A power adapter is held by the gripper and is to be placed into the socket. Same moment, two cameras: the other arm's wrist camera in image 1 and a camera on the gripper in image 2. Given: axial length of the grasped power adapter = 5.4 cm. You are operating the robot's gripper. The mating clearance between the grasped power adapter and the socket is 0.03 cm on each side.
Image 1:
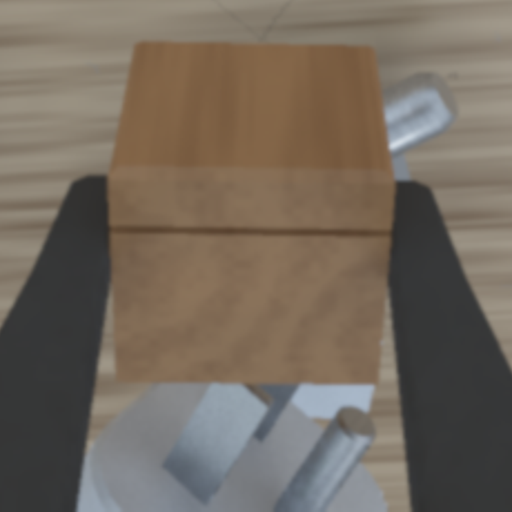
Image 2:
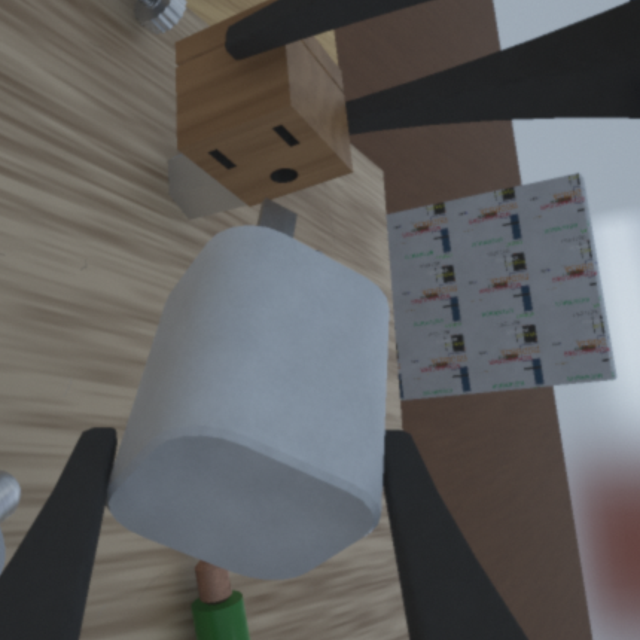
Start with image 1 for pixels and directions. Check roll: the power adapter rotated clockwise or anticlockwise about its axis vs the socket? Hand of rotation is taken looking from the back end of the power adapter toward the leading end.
anticlockwise
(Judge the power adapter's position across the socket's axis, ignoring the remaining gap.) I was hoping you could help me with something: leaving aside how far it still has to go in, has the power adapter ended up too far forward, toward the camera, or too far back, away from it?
back
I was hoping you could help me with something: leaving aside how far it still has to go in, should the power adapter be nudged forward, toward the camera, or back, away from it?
forward
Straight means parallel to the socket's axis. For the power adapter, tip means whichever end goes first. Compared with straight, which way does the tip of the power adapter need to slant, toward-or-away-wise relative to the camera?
Toward the camera
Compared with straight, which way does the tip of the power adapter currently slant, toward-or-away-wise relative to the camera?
Away from the camera
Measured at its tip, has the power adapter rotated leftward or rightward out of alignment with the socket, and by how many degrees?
Rightward, 24°
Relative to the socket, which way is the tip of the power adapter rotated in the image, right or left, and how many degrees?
Right, 24 degrees
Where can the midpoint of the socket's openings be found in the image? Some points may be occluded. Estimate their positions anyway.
[249, 299]
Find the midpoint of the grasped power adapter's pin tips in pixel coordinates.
[315, 384]
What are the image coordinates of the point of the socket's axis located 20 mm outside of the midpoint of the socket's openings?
[246, 441]
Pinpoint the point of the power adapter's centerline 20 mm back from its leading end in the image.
[236, 504]
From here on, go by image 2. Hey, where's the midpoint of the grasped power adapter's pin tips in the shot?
[286, 242]
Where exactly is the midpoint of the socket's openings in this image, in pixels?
[268, 161]
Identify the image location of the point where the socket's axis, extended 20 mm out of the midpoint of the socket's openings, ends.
[275, 263]
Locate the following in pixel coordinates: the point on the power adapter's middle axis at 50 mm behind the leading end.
[242, 488]
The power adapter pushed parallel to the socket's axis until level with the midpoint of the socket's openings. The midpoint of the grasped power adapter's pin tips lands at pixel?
[281, 181]
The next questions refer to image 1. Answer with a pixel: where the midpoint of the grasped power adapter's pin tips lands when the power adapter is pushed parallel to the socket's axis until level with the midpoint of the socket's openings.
[320, 291]
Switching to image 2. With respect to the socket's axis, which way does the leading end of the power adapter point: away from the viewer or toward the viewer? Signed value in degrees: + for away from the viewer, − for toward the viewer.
22
